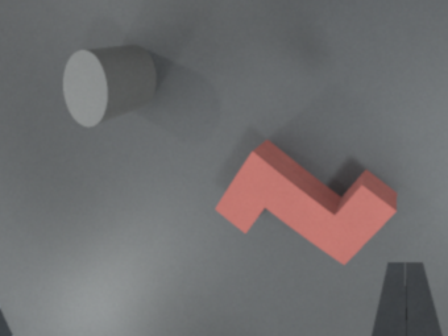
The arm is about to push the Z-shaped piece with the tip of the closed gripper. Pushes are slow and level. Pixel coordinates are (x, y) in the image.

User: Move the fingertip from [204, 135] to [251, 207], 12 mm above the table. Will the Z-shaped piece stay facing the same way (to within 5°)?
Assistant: No.
